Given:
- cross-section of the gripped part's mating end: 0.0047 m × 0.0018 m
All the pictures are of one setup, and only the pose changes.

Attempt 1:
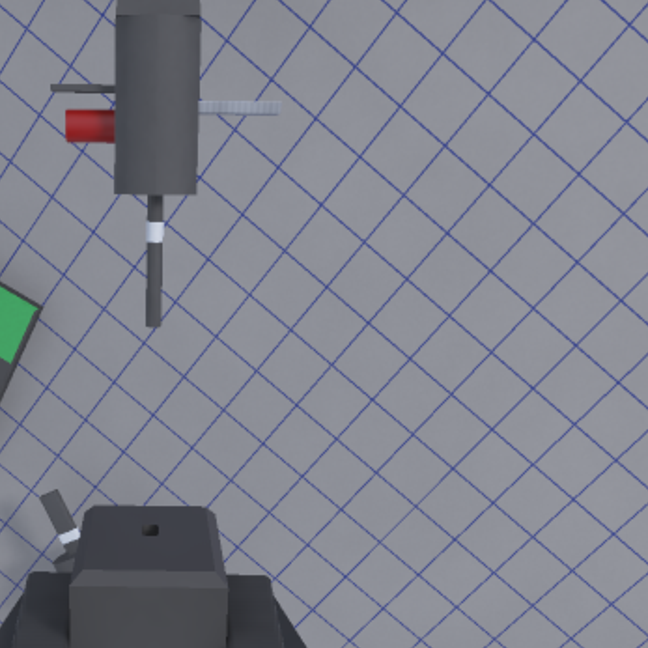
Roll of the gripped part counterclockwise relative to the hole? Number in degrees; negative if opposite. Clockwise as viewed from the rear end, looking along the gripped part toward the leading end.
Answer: 0

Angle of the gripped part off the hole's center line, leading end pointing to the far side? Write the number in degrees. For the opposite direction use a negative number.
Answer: 0

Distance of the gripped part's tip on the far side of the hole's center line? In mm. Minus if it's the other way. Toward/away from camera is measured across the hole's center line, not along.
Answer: 0.0

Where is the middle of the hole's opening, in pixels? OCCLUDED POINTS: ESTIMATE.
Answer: (150, 530)

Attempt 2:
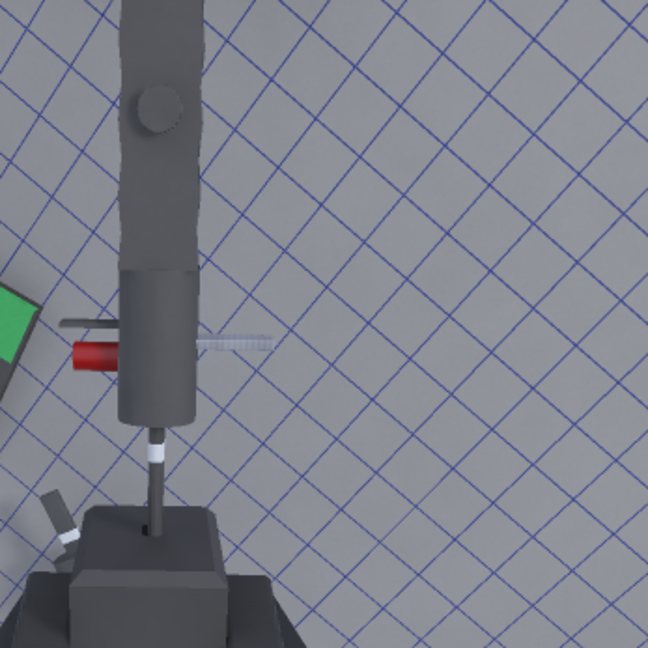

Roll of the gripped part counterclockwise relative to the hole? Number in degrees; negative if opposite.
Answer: -3

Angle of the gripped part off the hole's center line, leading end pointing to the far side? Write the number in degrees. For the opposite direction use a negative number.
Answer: 0

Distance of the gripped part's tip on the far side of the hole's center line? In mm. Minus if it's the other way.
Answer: -1.0

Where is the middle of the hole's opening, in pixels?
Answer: (150, 530)

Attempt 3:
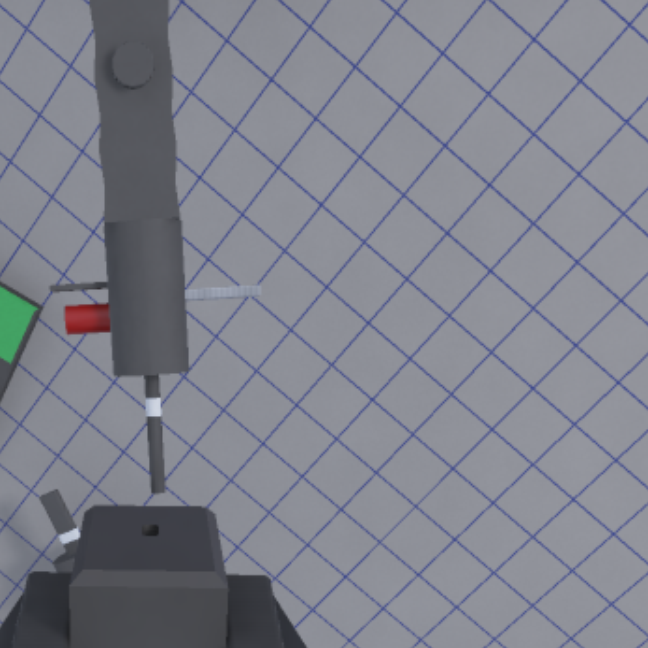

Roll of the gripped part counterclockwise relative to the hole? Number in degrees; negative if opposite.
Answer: 0

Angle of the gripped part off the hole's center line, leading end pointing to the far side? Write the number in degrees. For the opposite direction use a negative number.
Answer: -8

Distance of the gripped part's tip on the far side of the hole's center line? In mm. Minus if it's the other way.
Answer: 1.5

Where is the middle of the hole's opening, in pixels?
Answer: (150, 530)

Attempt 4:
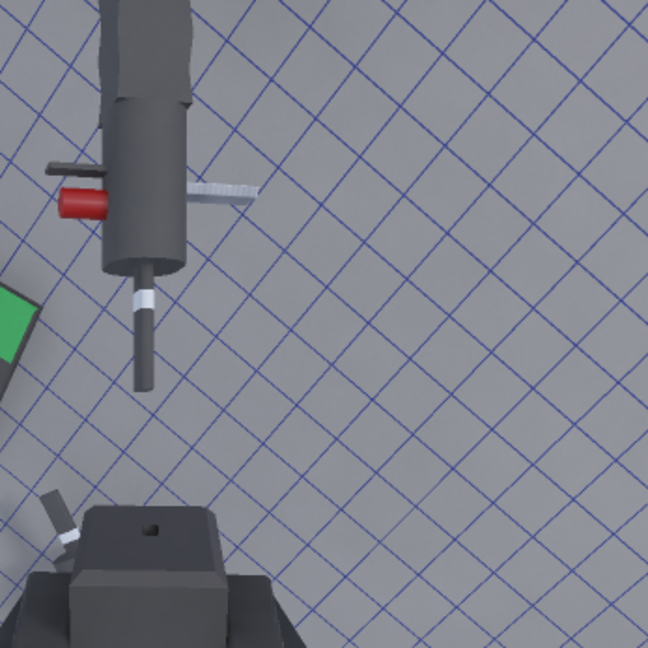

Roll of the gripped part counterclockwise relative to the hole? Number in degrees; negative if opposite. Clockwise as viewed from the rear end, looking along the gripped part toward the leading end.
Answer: 14

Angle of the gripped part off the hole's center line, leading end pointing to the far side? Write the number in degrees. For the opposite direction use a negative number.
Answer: -15

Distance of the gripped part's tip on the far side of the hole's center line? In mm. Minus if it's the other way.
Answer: 0.7

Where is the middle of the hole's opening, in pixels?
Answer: (150, 530)

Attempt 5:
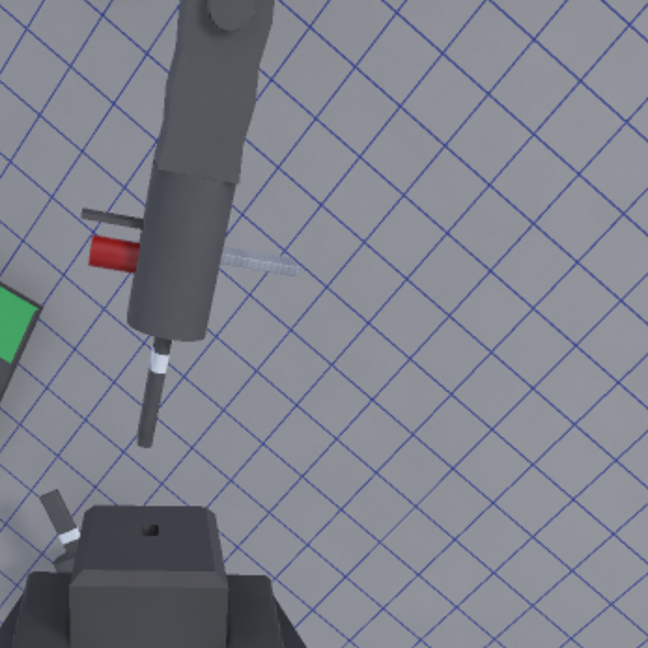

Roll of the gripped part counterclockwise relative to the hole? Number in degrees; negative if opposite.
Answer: 3

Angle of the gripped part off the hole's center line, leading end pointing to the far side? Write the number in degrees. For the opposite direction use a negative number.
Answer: 6

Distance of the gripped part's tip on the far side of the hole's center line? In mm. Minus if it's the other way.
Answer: 0.9

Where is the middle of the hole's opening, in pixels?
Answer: (150, 530)

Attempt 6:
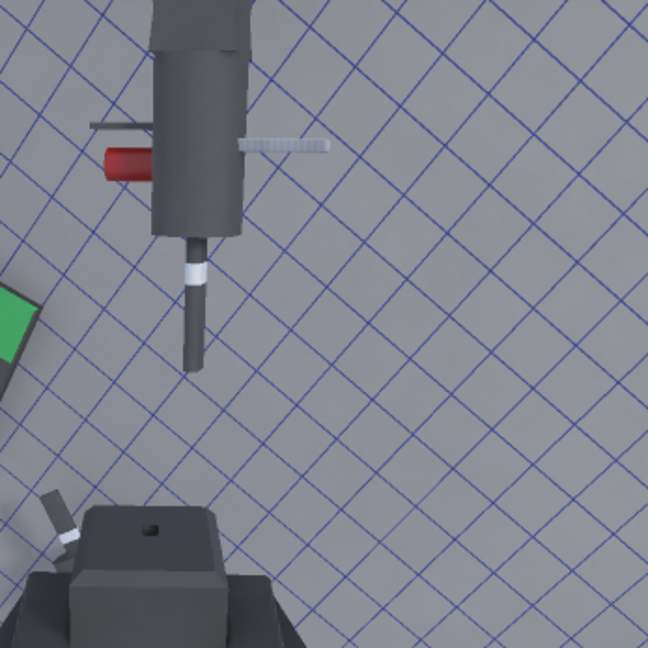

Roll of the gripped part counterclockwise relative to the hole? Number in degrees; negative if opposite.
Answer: -12

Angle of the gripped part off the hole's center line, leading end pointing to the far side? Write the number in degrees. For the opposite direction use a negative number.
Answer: 0

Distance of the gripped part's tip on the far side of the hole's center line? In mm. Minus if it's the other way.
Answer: -7.0

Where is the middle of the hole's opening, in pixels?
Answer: (150, 530)

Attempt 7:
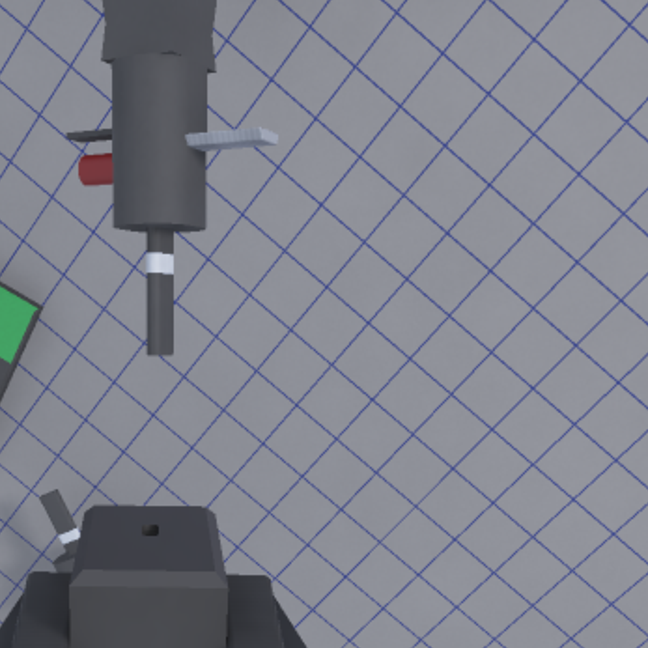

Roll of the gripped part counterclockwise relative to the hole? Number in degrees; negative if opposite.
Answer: -27

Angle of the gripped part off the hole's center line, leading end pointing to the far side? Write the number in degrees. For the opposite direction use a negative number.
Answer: -8

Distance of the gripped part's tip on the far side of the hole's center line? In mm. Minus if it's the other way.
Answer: 0.8

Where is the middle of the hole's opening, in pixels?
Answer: (150, 530)

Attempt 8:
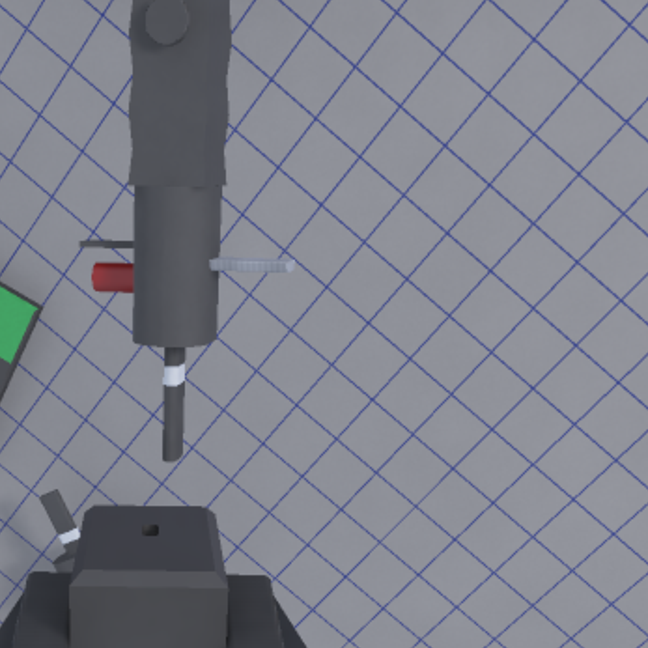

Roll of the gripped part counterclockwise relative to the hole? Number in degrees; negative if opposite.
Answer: -15

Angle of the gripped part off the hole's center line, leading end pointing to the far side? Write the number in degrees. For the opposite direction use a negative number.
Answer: 0

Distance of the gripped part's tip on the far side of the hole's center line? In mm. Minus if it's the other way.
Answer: 2.3

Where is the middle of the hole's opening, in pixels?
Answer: (150, 530)
